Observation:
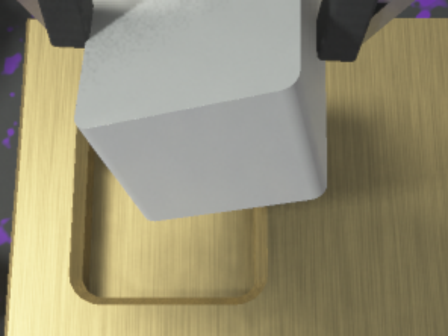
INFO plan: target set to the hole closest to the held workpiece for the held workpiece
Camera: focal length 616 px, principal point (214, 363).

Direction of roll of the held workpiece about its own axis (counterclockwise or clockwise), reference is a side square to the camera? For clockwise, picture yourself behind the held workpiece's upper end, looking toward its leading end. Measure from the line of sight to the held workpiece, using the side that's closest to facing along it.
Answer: clockwise
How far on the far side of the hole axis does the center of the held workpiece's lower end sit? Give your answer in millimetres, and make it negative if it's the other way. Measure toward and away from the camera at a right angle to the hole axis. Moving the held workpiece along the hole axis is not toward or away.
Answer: 2.8
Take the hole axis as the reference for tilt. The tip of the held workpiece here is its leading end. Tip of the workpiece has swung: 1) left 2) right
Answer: 2
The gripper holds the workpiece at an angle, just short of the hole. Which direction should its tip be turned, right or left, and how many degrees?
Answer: Left, 17.1 degrees
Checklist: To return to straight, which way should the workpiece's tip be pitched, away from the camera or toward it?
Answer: The tip should be pitched 9.5° away from the camera.
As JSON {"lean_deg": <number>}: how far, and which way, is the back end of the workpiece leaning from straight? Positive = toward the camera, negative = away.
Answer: {"lean_deg": -9.5}
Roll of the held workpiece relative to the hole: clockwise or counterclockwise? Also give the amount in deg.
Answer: clockwise, 1.5°
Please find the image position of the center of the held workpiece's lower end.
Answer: (235, 105)
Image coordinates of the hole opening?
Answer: (169, 185)
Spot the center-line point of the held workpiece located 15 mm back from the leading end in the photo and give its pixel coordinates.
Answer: (204, 26)
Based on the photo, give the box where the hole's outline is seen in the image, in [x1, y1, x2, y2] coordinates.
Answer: [78, 84, 257, 294]
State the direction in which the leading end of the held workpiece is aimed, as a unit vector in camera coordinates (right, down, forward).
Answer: [0.30, 0.33, 0.89]
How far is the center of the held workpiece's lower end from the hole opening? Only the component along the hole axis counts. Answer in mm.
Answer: 19.4 mm
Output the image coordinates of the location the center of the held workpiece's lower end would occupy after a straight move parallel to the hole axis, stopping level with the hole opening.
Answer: (232, 168)
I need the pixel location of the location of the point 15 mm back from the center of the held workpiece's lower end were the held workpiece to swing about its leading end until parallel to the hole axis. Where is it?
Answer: (238, 35)
